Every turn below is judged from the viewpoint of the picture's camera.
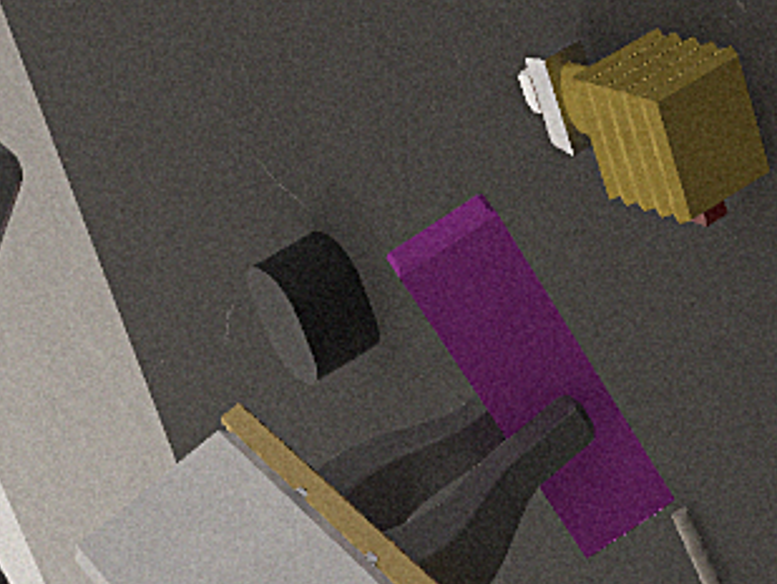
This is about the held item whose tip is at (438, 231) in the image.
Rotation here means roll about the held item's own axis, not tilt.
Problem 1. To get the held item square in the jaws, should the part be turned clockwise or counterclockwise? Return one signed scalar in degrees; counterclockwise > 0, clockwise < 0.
11.5

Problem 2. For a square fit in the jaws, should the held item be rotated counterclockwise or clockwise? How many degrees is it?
Counterclockwise, 11.5°
